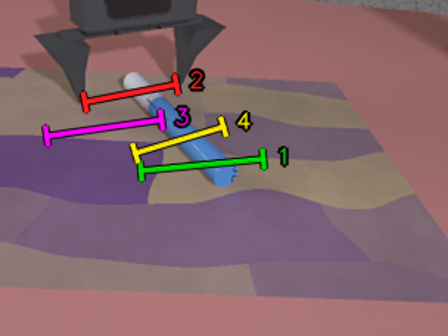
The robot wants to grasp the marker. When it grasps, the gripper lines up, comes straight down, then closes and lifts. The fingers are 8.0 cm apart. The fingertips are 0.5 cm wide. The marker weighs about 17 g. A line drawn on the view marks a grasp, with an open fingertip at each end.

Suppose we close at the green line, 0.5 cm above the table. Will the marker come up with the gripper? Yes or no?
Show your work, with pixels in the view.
Open fingertips: (141, 170) and (263, 159)
Way in: clear.
The fingers overlap it by 1.1 cm from their tips.
Width at the pads: 1.6 cm
Once gripped, the pads press on it about 10° from head-on.
Weight: about 17 g
Center of mass: (172, 121), 5.2 cm horizontally from the middle of where it's gripped
The pads can hold that.
Answer: Yes
